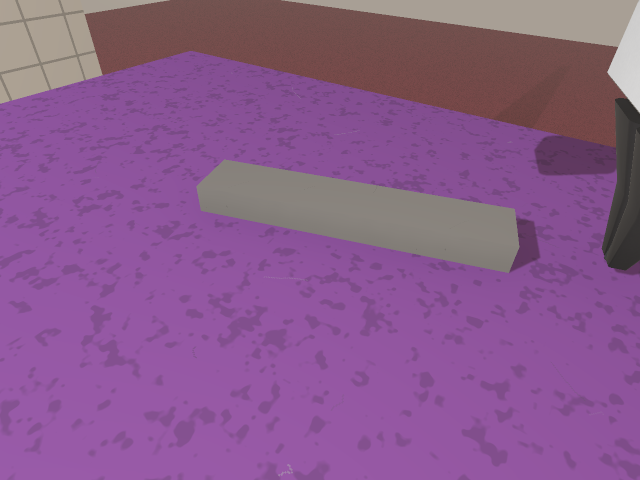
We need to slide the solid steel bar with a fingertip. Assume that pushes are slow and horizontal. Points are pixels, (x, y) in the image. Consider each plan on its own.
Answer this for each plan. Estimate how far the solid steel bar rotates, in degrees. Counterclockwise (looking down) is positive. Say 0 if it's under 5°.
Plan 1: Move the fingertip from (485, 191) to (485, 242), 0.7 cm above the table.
-17
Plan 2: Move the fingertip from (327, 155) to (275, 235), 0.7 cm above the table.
37
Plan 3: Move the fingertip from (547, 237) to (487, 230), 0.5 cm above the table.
0
